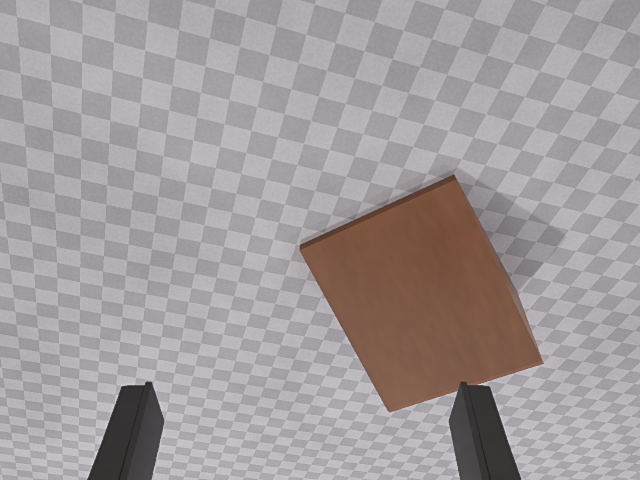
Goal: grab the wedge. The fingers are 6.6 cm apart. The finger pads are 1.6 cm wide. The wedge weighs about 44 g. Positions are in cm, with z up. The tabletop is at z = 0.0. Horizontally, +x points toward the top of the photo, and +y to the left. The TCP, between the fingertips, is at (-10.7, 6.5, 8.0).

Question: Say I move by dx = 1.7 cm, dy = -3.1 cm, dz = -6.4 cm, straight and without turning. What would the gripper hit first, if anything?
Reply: Nothing

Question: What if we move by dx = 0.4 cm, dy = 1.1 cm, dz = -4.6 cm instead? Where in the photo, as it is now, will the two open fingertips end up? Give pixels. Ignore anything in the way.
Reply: (150, 248) and (386, 248)

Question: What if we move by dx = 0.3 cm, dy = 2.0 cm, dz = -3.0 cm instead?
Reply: (105, 291) and (358, 292)

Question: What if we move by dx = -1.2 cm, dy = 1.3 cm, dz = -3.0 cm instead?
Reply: (141, 332) and (378, 332)

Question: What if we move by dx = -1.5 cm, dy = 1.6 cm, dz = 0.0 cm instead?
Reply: (105, 438) and (378, 437)

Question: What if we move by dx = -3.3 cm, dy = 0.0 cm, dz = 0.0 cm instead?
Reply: (183, 471) and (433, 471)

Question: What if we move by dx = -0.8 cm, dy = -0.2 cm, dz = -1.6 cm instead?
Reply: (186, 363) and (445, 363)
